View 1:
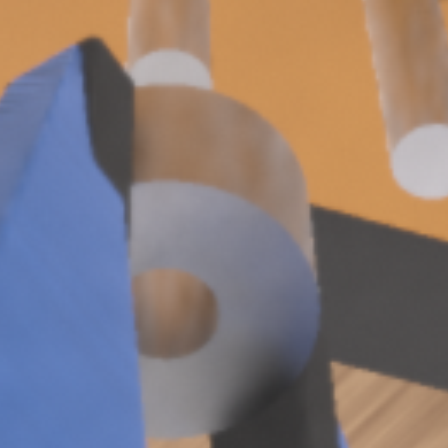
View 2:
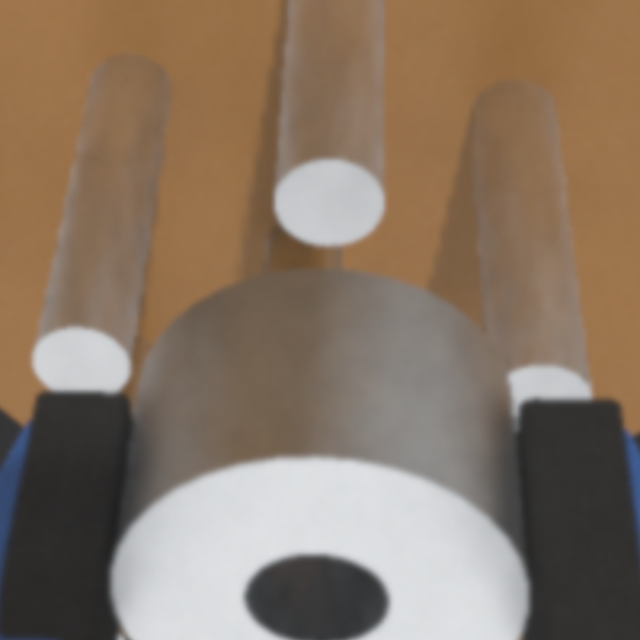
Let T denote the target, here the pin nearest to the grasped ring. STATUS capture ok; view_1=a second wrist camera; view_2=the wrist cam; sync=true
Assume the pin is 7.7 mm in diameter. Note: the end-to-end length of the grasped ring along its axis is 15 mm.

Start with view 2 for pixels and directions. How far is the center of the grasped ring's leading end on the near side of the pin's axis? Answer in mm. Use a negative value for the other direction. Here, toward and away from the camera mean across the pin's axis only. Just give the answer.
0
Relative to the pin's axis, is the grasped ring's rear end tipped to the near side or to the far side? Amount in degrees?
0°
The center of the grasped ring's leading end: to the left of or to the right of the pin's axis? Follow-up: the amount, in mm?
0 mm
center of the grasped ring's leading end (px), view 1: (166, 208)
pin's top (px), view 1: (168, 88)
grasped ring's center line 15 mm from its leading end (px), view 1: (165, 310)
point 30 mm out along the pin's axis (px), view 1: (168, 269)
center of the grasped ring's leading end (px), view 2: (322, 406)
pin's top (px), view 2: (329, 203)
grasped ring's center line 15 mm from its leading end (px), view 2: (316, 594)
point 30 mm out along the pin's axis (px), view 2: (318, 520)
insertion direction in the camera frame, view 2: [0.12, -0.68, 0.72]
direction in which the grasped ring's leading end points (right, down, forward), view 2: [0.11, -0.68, 0.72]
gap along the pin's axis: 21 mm
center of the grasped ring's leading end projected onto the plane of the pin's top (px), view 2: (329, 201)
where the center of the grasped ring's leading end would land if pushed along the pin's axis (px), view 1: (166, 89)
